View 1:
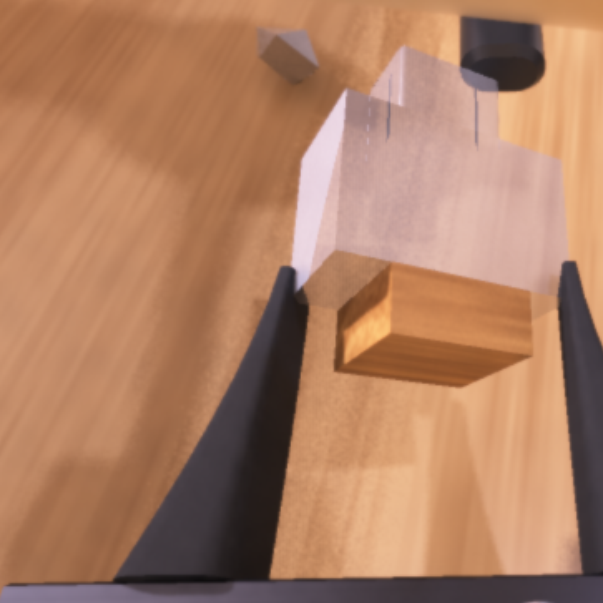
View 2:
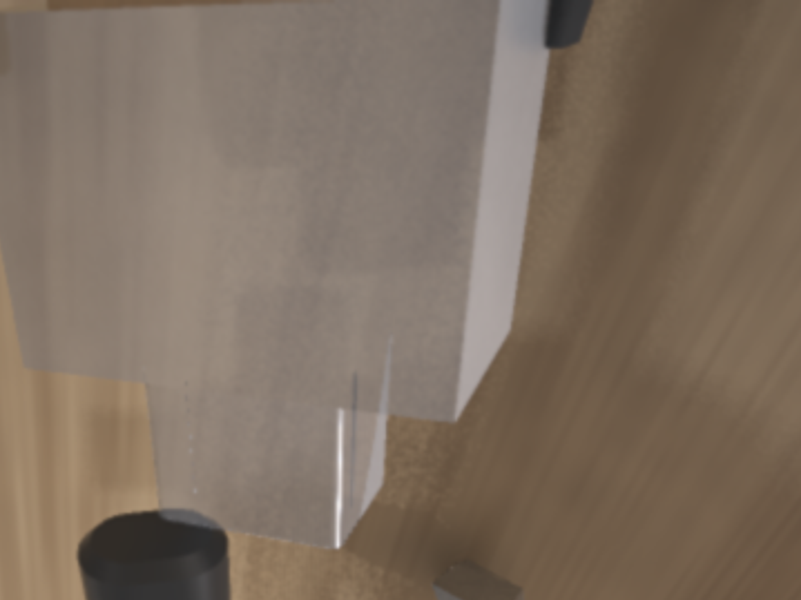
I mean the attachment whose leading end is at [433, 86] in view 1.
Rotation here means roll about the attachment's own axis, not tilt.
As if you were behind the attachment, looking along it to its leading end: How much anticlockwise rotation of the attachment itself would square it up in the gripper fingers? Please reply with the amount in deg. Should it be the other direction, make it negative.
+31
